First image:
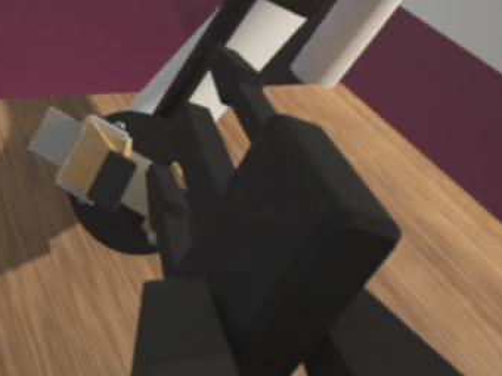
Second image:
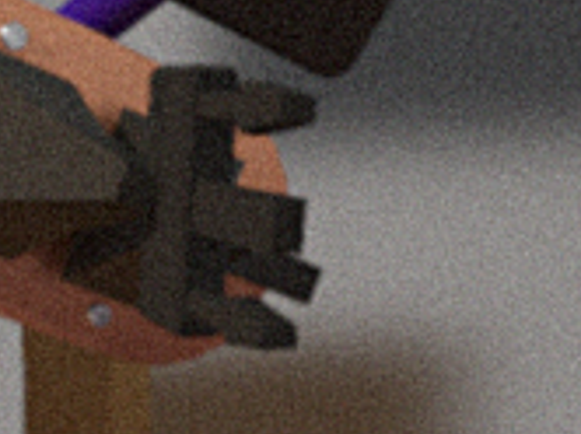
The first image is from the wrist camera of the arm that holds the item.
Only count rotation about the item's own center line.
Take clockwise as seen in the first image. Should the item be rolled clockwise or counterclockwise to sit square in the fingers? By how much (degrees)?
Counterclockwise, 20°

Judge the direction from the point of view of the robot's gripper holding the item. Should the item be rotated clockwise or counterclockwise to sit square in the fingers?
Counterclockwise

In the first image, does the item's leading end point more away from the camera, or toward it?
Away

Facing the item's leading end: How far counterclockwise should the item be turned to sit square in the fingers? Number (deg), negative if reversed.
-20
